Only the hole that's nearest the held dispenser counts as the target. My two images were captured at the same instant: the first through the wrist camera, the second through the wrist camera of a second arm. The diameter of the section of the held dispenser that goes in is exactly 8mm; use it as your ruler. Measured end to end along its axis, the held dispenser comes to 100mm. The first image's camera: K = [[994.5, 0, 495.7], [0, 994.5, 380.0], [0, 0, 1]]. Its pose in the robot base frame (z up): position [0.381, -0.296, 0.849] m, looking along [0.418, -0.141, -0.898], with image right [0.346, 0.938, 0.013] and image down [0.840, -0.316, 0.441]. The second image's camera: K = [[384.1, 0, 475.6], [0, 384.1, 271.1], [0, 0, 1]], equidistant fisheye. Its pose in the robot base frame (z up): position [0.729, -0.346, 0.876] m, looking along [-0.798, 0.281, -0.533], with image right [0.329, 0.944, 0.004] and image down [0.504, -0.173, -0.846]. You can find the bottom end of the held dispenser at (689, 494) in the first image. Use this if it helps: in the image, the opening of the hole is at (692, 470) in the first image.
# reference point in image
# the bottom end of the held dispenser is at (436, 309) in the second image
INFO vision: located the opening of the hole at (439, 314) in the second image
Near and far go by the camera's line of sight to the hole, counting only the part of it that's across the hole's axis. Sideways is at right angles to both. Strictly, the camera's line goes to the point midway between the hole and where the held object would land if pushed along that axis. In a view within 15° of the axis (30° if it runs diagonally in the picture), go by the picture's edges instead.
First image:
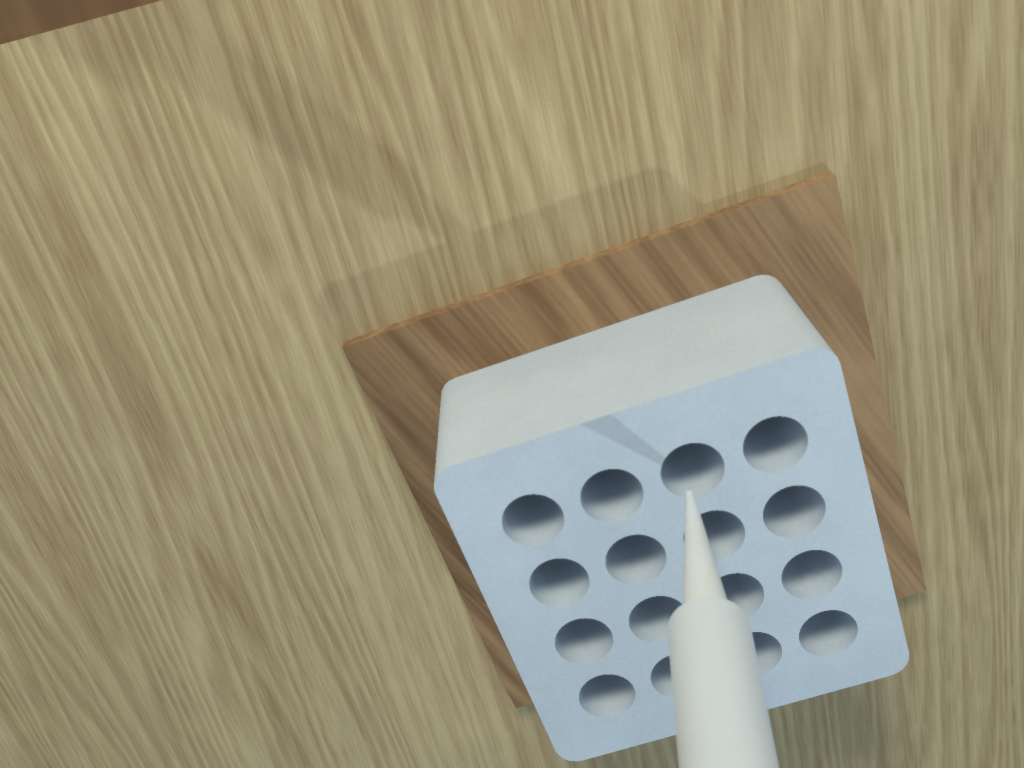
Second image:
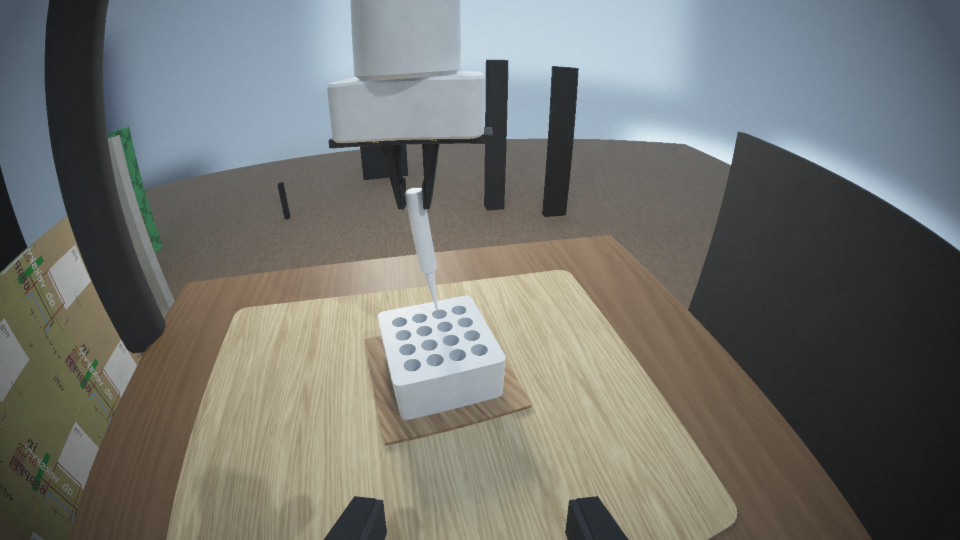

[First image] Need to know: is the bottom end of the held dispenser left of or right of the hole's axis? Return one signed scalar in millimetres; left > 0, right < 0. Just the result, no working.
2.0
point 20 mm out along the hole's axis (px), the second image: (438, 294)
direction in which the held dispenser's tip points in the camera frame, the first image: [0.10, -0.44, 0.89]
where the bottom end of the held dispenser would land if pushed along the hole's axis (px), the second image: (437, 315)

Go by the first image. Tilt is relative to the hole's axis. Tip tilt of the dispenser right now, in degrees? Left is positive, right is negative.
-6°

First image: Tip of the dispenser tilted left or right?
Right
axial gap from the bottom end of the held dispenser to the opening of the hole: 6.1 mm

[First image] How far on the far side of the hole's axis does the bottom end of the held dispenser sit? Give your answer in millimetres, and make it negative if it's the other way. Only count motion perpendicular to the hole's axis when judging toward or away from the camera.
0.8

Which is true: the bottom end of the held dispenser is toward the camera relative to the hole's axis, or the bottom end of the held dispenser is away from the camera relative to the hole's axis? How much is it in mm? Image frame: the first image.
0.8 mm away
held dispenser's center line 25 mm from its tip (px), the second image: (431, 283)
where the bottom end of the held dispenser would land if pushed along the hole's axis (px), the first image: (683, 477)
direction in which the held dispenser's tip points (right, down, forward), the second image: [0.10, 0.84, 0.53]
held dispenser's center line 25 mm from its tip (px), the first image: (701, 575)

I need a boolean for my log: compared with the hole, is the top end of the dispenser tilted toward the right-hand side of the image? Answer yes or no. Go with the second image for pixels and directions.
no
